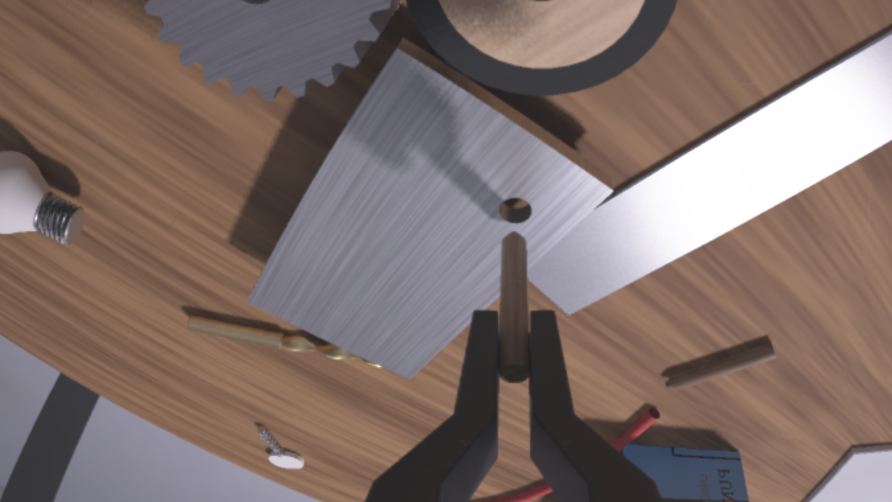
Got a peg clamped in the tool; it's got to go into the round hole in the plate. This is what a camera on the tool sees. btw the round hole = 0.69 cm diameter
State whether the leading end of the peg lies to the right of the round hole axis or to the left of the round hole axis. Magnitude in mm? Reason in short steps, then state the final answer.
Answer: Tip at [514, 234], round hole at [515, 210]
Gap along the axis ≈ 2.8 mm
Pushed straight in, it lands at [514, 225]
Its miss has a component of 0.4 px to the left
Scale that way ≈ 4.7 px/mm
Offset = 0.4 / 4.7 = 0.1 mm
Final answer: left, 0.1 mm

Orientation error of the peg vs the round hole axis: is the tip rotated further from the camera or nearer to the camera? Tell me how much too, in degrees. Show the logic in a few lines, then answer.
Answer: If it were straight, the peg would be seen about 40° from end-on
It's seen about 39° from end-on
Its back end leans 40 - 39 = 1° nearer to the camera, so its tip points further from the camera
Final answer: further, 1°

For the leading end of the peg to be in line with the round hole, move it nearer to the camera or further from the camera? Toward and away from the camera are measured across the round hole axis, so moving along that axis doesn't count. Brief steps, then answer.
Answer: Tip at [514, 234], round hole at [515, 210]
Gap along the axis ≈ 2.8 mm
Pushed straight in, it lands at [514, 225]
Its miss has a component of 14.8 px further from the camera
Scale that way ≈ 3.67 px/mm
Offset = 14.8 / 3.67 = 4.0 mm
Final answer: nearer

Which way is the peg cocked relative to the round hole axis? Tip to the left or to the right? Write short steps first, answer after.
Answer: Tip at [514, 234]
30 mm back along its center line: [514, 342]
If it were straight, that would be at [508, 344]
The difference has a component of 5.6 px to the right
At about 5.71 px/mm, that's 5.6 / 5.71 = 1.0 mm
Its back end leans asin(1.0 / 30) = 2° that way, so its tip points to the left
Final answer: left

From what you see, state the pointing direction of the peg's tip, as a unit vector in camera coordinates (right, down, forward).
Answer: [0.00, -0.70, 0.72]

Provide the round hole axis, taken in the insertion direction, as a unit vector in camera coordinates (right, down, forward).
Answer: [0.03, -0.71, 0.71]

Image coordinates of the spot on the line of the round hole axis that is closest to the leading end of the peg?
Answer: [515, 219]
